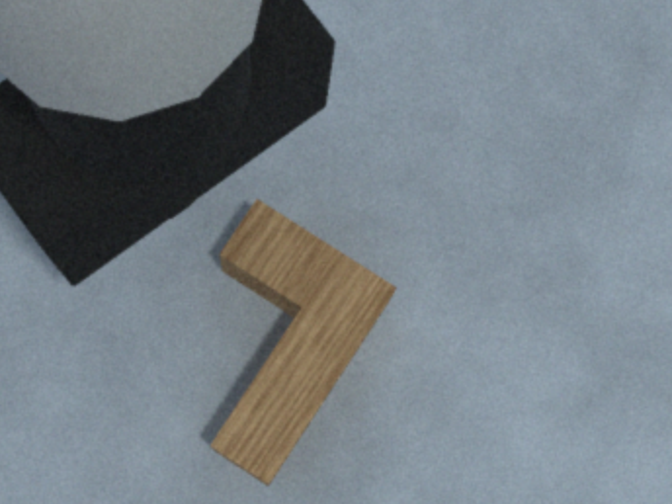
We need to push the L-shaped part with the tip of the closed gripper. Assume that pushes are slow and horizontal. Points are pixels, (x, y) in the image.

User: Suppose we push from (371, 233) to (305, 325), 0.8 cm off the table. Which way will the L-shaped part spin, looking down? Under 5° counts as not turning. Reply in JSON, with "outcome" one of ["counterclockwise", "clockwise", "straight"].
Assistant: {"outcome": "straight"}
